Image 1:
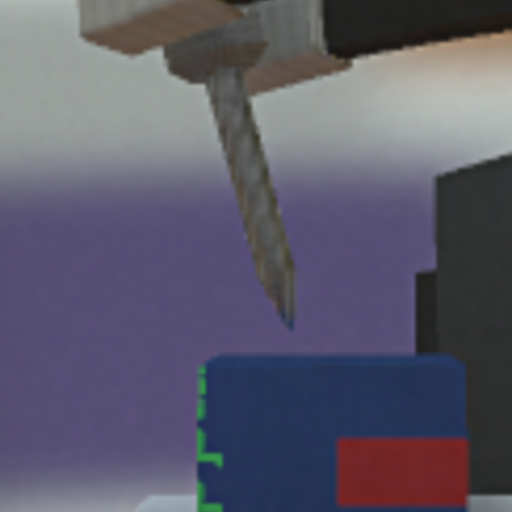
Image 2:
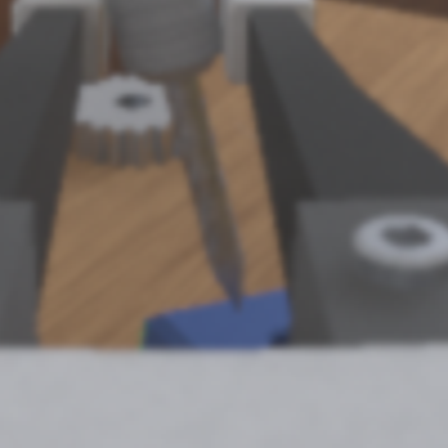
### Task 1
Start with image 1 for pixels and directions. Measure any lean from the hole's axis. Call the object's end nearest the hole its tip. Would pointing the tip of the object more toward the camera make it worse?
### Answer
No
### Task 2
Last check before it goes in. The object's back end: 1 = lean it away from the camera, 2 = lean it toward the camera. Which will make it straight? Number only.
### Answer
1
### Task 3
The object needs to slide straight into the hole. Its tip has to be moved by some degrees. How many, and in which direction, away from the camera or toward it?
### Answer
16 degrees, toward the camera.
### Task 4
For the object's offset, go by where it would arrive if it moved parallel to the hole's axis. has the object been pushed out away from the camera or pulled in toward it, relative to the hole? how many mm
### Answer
pulled in toward the camera, 6.8 mm
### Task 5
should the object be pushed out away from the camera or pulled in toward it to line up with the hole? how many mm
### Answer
pushed out away from the camera, 6.8 mm
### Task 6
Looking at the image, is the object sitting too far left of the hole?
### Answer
Yes
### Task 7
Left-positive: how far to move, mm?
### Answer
-4.8 mm
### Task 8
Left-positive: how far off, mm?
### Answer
4.8 mm
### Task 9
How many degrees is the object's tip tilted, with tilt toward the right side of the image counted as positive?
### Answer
15°
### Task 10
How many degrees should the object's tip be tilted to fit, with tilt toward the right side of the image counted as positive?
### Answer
-15°
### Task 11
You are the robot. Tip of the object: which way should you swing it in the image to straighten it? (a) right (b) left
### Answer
b
